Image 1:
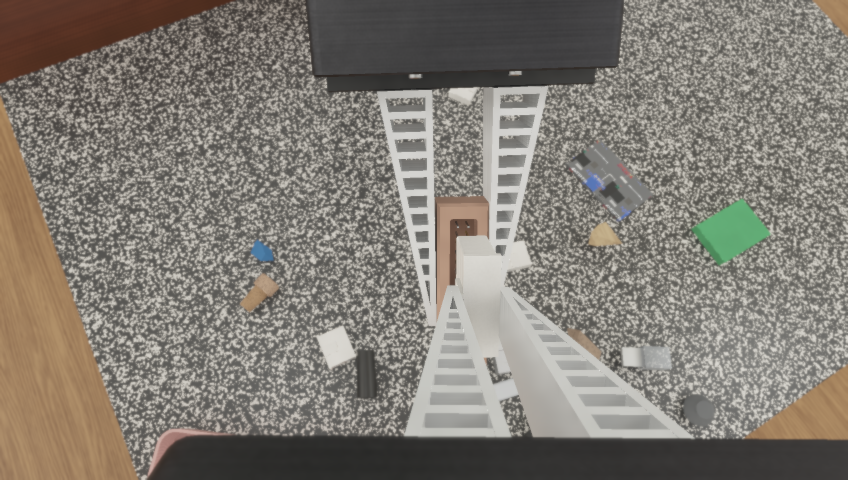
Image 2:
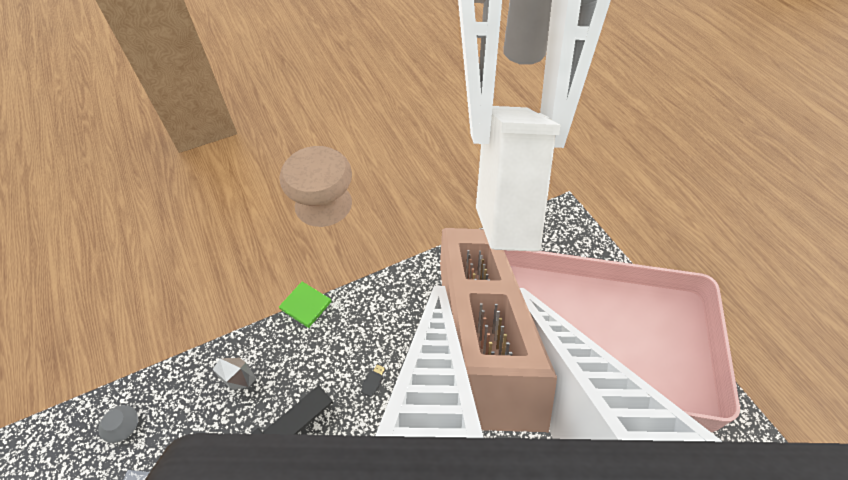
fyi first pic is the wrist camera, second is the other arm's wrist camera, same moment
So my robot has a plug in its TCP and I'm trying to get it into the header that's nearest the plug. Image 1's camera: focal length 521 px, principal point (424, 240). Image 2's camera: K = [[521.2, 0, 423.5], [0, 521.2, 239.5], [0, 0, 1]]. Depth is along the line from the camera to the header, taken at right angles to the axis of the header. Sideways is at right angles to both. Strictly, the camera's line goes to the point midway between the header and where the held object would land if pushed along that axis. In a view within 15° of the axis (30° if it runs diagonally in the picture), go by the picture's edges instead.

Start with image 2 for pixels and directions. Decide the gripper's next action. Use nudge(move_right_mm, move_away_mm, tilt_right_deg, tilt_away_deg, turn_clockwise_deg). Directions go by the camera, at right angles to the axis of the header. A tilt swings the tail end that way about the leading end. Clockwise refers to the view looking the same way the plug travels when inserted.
nudge(0.0, 0.0, 0, 0, 0)

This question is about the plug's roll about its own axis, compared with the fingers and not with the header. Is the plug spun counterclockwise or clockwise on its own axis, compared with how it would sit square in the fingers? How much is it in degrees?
Counterclockwise, 3°

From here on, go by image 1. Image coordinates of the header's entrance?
(463, 258)

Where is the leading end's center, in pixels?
(471, 279)

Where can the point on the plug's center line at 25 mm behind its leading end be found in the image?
(480, 305)

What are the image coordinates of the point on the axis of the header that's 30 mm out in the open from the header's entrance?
(472, 283)

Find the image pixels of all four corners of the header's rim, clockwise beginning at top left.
(449, 219), (477, 218), (476, 295), (449, 295)

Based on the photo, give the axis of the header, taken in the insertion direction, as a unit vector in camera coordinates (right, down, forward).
[-0.04, -0.26, 0.96]

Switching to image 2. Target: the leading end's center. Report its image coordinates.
(504, 227)

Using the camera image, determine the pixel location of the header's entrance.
(495, 321)

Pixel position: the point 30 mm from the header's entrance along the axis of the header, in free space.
(506, 209)

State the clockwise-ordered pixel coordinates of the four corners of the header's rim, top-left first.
(468, 292), (506, 294), (528, 356), (480, 354)

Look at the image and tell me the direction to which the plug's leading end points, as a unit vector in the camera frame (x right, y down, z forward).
[-0.05, 0.94, 0.34]

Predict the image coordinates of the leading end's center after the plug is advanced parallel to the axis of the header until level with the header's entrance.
(495, 321)

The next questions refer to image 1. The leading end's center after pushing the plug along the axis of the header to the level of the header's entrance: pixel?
(463, 257)
